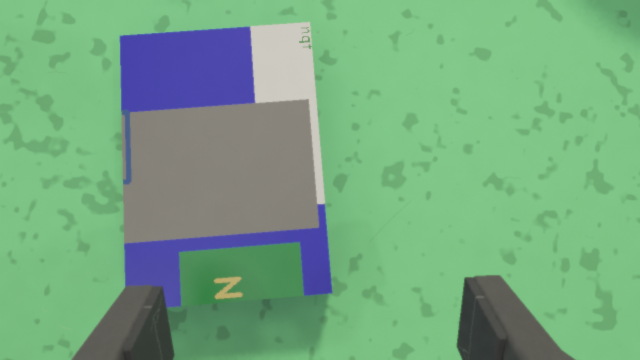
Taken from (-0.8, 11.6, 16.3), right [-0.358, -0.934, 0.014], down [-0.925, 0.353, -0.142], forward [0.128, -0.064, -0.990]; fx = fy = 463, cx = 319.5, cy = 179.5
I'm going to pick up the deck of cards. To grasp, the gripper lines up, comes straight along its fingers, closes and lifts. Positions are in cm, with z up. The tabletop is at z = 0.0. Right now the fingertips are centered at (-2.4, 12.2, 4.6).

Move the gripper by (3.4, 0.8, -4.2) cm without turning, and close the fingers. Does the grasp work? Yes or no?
No

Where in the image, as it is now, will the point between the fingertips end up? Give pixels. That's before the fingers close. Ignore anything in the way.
(256, 211)

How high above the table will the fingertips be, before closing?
0.3 cm

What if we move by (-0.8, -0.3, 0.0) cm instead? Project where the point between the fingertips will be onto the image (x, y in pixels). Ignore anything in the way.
(339, 345)

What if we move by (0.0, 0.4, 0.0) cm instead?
(298, 323)
